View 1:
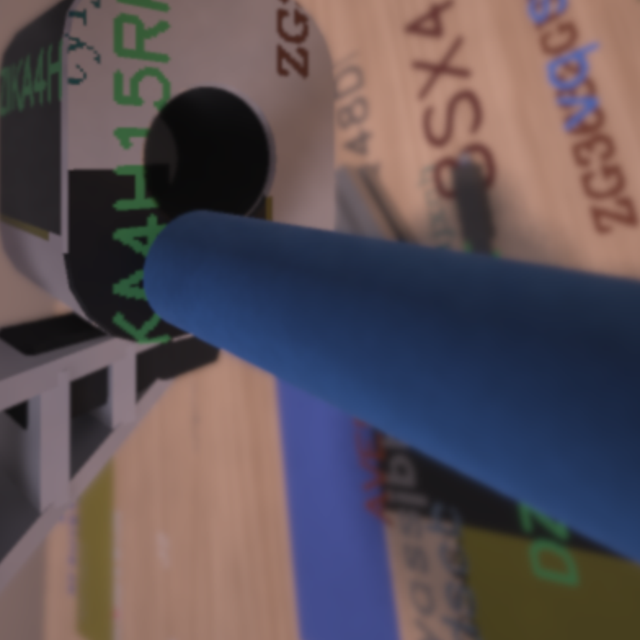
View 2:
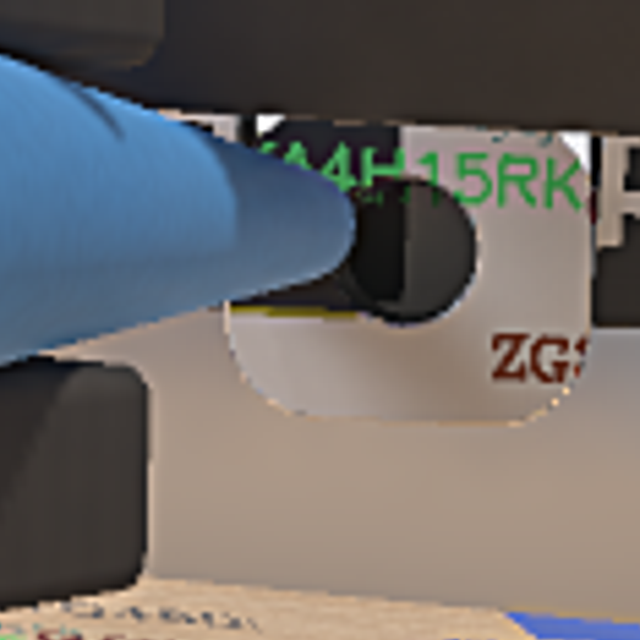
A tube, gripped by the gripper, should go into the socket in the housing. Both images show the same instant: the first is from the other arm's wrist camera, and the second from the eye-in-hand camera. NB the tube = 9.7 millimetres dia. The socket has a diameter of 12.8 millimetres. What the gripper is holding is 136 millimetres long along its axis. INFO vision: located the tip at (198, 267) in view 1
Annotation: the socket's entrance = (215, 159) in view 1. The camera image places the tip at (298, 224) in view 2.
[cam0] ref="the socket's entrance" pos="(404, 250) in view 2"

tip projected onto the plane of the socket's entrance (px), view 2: (298, 224)
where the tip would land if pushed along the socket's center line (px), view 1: (197, 267)
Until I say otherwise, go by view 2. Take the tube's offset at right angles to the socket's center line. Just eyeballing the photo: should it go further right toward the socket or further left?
It should go further right.
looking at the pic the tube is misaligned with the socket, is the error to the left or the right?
to the left
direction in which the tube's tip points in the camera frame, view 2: [-0.04, 0.00, 1.00]
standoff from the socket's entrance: 0.2 mm
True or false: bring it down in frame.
True
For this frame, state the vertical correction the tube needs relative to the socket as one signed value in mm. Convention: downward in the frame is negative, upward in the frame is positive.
-2.3 mm
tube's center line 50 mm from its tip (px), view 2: (203, 220)
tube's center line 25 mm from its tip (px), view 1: (459, 350)
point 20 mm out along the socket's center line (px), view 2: (393, 252)
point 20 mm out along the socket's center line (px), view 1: (397, 160)
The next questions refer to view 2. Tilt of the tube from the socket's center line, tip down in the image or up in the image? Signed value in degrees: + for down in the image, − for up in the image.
0
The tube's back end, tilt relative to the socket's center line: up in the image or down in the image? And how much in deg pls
0°
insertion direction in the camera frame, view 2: [-0.04, 0.01, 1.00]
